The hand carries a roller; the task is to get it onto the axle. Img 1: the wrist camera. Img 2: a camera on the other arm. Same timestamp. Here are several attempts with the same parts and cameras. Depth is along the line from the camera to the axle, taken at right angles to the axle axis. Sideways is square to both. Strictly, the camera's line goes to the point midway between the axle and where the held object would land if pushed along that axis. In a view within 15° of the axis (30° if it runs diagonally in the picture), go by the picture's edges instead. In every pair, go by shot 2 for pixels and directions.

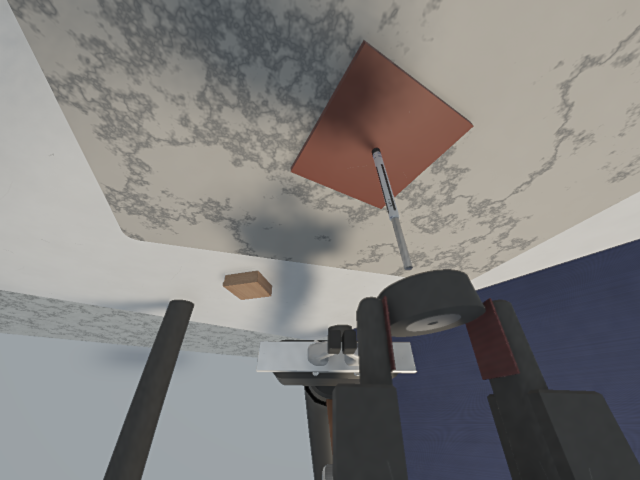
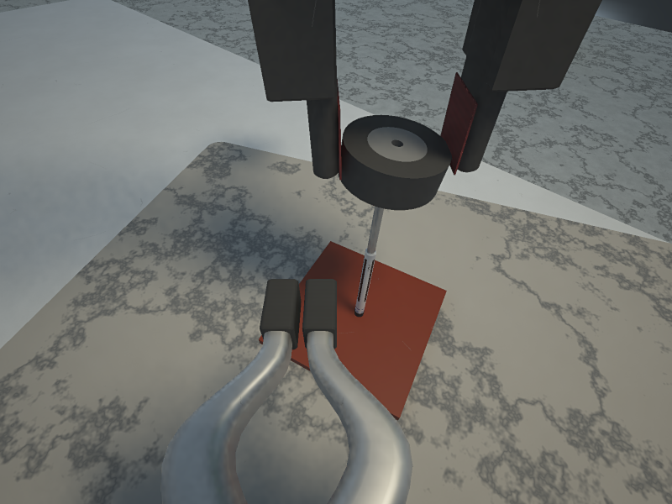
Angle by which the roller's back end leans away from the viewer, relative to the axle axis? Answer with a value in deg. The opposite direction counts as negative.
1
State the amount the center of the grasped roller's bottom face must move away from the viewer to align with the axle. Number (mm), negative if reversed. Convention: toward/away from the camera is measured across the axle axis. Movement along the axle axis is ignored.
-2.8
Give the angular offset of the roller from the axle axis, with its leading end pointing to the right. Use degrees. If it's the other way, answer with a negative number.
-5
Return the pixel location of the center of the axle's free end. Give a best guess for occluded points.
[380, 203]

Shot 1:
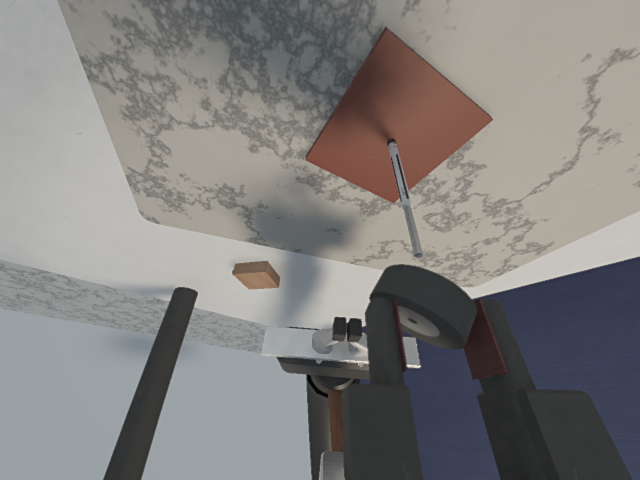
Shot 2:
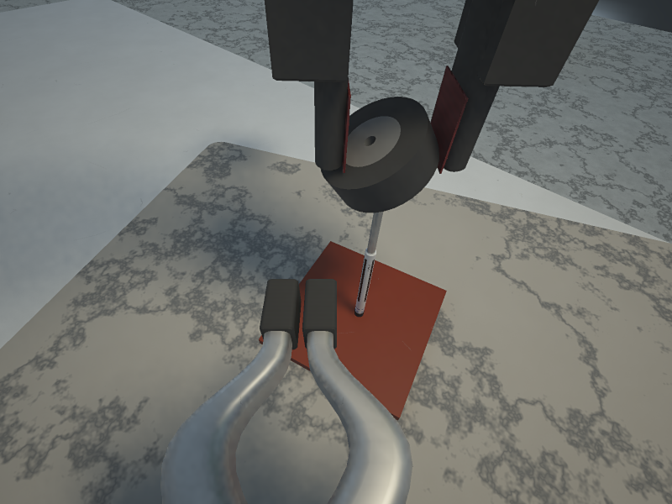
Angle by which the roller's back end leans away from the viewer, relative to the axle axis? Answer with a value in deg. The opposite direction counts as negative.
-15
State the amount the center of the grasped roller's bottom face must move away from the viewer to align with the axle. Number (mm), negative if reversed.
1.0
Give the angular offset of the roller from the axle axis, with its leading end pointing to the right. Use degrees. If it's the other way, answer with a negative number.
29
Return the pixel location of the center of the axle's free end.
[380, 203]

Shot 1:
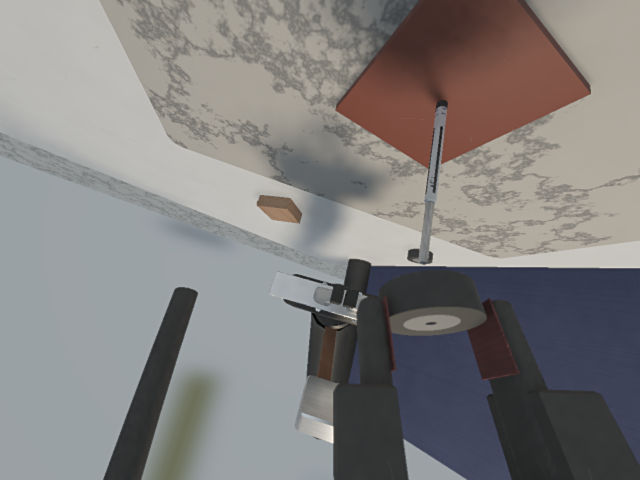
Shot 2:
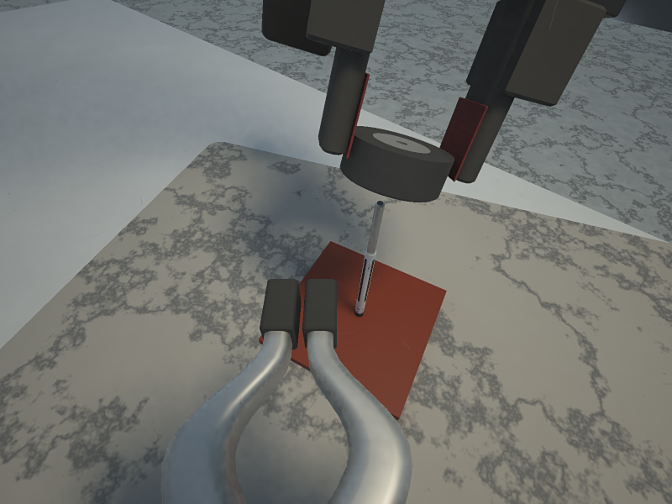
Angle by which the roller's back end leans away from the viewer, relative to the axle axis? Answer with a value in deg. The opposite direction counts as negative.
21
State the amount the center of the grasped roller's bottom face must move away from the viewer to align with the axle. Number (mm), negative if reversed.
-0.4
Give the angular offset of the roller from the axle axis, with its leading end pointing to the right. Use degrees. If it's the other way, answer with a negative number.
-7
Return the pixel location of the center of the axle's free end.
[380, 203]

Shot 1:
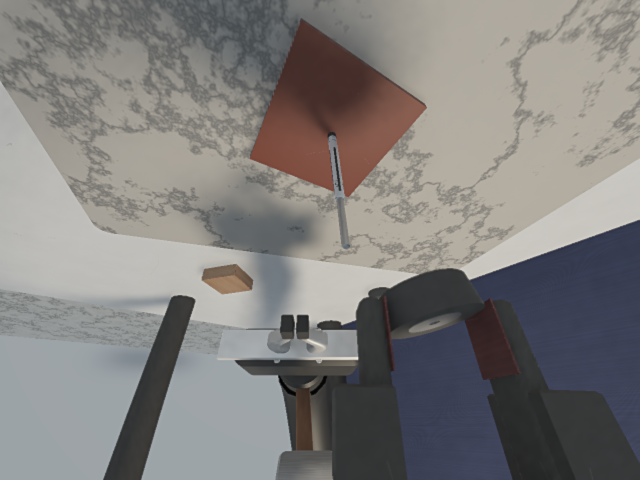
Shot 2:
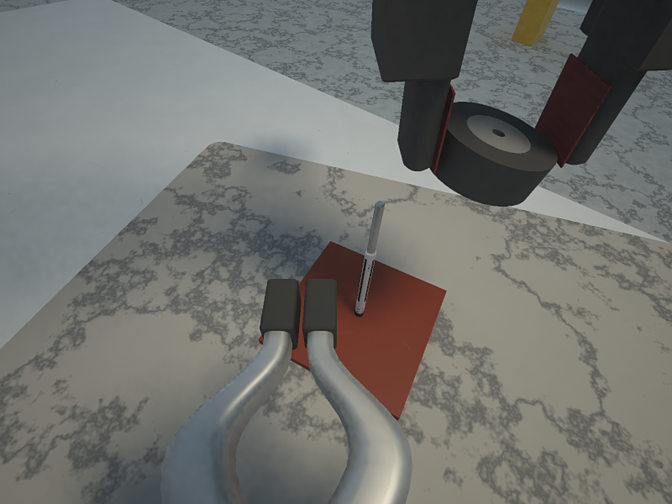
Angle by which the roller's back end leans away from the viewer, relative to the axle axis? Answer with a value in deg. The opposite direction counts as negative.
4
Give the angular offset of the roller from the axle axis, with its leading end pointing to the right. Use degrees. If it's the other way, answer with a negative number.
-9
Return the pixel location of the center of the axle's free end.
[380, 203]
